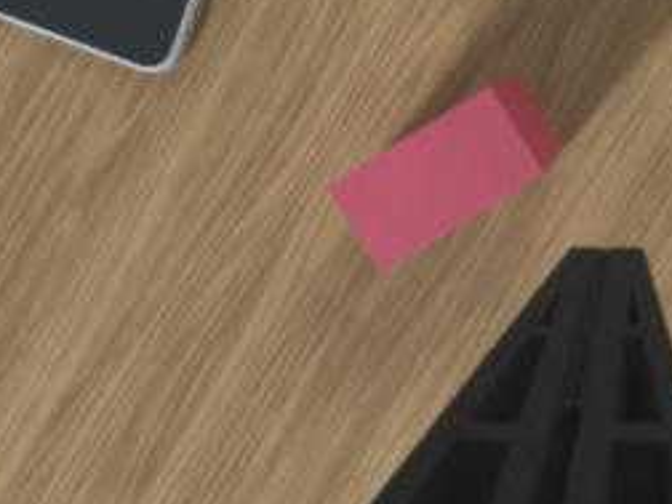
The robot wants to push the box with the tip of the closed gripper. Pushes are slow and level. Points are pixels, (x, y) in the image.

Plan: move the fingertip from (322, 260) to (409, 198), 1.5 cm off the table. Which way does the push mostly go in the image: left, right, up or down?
right

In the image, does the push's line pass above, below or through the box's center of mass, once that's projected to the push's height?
Through it

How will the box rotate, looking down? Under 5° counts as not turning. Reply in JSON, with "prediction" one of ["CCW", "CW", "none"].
{"prediction": "none"}
